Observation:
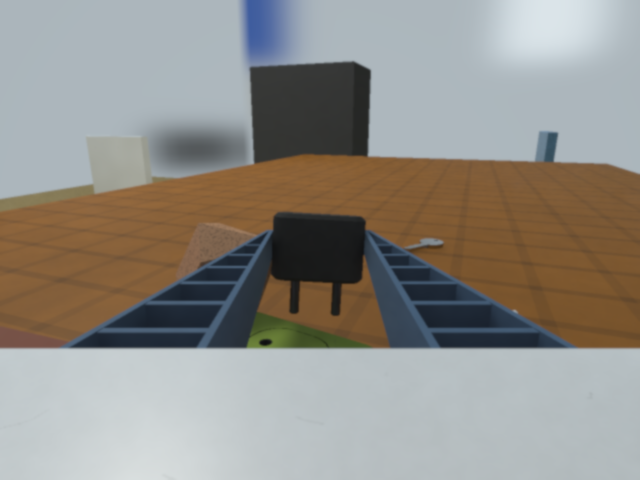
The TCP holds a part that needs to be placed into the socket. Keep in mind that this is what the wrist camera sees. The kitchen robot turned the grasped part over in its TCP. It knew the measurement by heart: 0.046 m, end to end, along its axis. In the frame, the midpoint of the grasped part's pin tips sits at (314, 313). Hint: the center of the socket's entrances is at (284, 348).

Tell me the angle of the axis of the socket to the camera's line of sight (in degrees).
58°
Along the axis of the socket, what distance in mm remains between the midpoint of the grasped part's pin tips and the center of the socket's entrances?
2.7 mm
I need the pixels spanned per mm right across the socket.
2.5
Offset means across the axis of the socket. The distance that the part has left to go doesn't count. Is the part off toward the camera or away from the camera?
away from the camera
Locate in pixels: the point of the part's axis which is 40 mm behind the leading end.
(319, 227)
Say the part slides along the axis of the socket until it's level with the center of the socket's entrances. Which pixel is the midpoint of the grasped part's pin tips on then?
(314, 319)
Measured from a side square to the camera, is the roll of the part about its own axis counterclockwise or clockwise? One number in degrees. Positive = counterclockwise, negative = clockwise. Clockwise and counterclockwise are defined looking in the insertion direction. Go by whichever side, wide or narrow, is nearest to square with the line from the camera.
1
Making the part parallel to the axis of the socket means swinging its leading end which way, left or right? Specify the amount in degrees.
right, 4°
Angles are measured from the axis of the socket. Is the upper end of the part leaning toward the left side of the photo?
No
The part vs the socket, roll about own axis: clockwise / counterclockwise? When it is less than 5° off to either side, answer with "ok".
counterclockwise
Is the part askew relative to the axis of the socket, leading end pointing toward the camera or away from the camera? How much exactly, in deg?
toward, 10°
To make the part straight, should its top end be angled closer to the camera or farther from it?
It should be angled closer to the camera.
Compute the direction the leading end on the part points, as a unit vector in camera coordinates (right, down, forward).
[-0.05, 0.99, 0.10]
